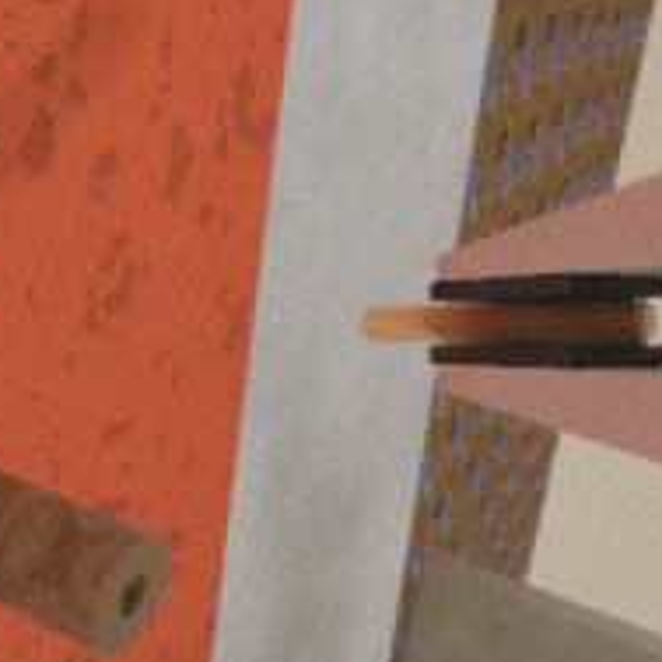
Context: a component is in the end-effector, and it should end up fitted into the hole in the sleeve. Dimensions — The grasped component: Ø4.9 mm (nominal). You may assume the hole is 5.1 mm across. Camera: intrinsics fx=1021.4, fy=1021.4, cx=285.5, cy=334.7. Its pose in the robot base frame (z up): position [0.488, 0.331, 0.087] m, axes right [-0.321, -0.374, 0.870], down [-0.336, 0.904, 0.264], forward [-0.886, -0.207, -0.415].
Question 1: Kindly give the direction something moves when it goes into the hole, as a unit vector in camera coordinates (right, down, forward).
[-0.87, -0.26, 0.42]
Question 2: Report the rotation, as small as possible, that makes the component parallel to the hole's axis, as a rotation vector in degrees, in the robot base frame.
[-9, -18, 0]
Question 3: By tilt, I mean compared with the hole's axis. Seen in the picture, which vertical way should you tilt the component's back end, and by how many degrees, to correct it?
Down, 11°
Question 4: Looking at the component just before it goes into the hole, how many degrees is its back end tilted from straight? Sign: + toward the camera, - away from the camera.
+17°
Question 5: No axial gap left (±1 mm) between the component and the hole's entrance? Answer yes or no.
no
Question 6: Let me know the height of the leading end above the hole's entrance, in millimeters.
12 mm
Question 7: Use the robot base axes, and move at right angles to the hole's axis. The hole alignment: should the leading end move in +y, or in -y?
+y
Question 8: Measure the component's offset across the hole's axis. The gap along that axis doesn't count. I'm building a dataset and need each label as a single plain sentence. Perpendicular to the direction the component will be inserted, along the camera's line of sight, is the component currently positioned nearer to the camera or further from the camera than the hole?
It is positioned further from the camera.
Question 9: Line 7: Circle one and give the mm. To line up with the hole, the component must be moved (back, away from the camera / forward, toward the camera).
Forward, toward the camera, 12 mm
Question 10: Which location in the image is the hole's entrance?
(133, 595)
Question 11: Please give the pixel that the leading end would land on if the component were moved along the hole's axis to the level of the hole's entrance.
(289, 300)
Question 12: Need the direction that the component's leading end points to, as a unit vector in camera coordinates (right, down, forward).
[-0.78, 0.00, 0.63]
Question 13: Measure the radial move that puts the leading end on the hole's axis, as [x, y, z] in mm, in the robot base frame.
[8.2, 40.8, 0.0]
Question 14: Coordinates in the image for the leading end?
(371, 324)
